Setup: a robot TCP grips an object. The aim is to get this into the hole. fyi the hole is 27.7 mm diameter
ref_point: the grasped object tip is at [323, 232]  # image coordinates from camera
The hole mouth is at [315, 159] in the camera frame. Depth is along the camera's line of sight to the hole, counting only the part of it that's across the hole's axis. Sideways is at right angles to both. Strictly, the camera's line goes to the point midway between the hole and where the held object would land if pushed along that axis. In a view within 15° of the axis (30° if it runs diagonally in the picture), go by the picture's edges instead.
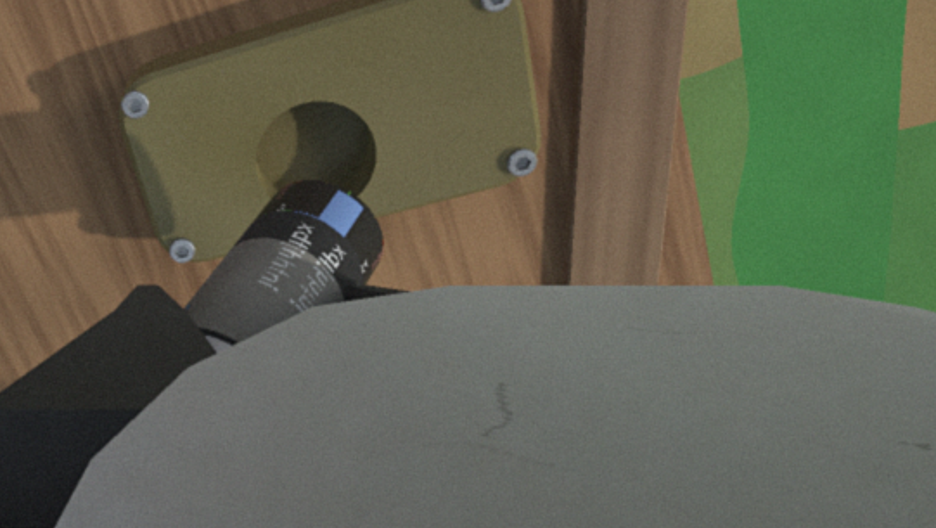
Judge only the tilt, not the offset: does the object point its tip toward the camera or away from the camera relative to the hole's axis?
toward
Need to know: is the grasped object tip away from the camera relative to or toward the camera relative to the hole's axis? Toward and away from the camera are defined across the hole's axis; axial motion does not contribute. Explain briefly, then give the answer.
Tip at [323, 232], hole at [315, 159]
Gap along the axis ≈ 26.9 mm
Pushed straight in, it lands at [311, 188]
Its miss has a component of 26.2 px away from the camera
Scale that way ≈ 4.01 px/mm
Offset = 26.2 / 4.01 = 6.5 mm
So: away
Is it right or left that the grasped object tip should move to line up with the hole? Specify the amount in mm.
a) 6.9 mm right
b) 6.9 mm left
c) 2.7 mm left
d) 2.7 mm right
d
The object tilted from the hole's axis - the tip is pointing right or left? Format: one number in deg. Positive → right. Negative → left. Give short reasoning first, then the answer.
Tip at [323, 232]
30 mm back along its center line: [263, 318]
If it were straight, that would be at [340, 296]
The difference has a component of 81.9 px left
At about 5.48 px/mm, that's 81.9 / 5.48 = 14.9 mm
Its rear end leans asin(14.9 / 30) = 30° that way, so its tip points right
So: +30
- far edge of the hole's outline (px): [330, 212]
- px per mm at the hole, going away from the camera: 4.1
